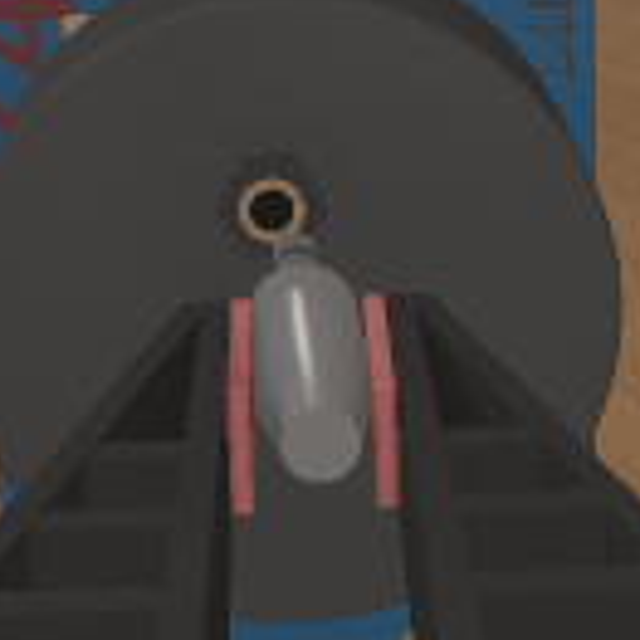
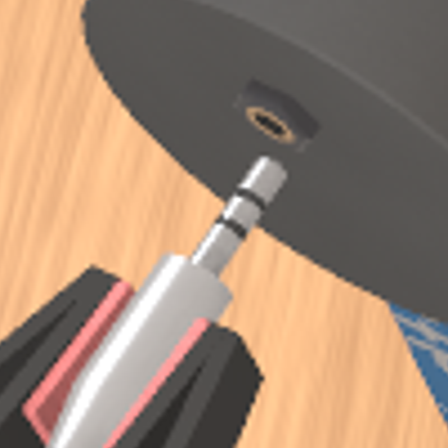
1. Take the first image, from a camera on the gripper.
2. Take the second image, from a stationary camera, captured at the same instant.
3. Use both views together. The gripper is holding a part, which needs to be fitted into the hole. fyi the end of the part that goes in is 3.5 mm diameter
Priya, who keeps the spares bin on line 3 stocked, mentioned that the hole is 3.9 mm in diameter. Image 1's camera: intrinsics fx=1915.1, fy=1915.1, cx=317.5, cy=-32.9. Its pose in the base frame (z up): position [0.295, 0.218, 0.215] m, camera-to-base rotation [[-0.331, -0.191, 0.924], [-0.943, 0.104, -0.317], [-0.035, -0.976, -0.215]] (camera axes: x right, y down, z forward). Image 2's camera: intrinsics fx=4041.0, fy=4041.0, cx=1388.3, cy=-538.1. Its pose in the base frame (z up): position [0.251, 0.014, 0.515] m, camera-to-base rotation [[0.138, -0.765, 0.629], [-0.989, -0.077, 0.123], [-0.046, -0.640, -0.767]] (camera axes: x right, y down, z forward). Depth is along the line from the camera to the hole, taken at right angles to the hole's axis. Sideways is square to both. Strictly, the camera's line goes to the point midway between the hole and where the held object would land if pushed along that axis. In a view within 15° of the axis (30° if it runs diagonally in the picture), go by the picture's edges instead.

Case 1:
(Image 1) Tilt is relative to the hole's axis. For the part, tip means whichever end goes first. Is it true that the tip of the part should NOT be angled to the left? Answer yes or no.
yes
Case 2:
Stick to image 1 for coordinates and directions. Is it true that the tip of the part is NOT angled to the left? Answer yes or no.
no
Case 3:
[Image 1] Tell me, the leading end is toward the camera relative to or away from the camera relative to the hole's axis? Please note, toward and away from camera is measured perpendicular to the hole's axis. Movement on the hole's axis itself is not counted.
away
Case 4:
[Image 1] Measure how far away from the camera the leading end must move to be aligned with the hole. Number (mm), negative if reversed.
-2.5
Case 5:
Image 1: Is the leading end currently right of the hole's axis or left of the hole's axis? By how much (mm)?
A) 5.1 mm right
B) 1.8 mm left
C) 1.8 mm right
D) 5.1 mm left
C
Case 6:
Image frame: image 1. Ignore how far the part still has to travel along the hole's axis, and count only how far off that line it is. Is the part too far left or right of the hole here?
right
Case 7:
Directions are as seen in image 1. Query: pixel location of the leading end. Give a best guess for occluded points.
(293, 249)
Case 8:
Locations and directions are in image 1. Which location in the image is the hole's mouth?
(271, 210)
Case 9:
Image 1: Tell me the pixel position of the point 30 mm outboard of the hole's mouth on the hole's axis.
(270, 355)
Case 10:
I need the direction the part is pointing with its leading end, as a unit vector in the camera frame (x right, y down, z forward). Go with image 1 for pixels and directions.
[-0.06, -0.22, 0.97]
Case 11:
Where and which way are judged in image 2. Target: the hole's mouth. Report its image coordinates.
(270, 124)
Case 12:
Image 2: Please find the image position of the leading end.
(275, 163)
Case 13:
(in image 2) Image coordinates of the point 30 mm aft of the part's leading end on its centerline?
(104, 413)
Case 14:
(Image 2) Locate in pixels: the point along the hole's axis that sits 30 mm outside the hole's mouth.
(88, 367)
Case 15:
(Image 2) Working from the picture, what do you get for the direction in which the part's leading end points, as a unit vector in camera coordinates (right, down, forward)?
[0.40, -0.72, 0.57]
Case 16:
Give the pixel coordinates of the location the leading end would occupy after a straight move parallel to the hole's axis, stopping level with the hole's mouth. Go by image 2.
(290, 143)
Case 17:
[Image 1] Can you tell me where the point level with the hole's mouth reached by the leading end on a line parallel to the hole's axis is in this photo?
(293, 238)
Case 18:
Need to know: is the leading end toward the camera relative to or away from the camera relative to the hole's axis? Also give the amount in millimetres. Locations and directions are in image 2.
away, 1.3 mm
